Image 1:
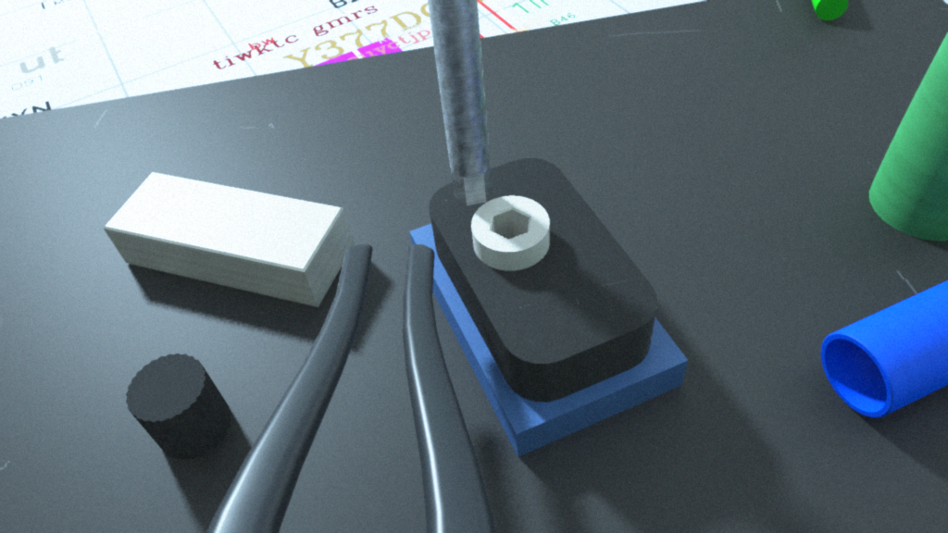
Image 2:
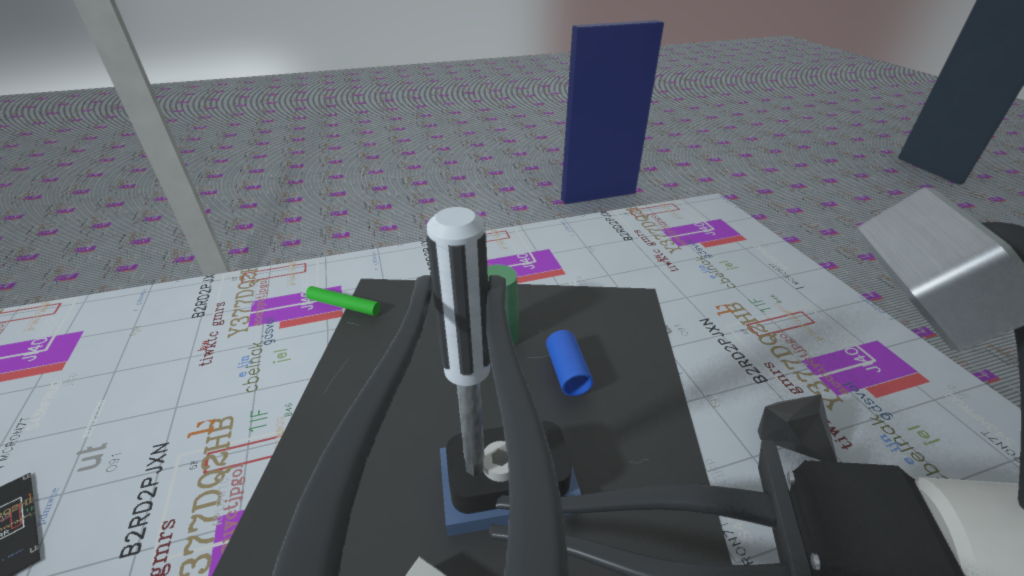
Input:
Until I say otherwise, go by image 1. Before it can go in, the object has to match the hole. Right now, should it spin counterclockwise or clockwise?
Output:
counterclockwise
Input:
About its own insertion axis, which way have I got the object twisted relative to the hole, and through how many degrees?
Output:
Clockwise, through 12 degrees.
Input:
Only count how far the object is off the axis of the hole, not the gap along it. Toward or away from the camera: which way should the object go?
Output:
Toward the camera
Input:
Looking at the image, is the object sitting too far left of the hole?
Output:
Yes
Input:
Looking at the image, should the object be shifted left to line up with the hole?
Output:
No
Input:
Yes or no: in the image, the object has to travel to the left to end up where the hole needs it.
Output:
No
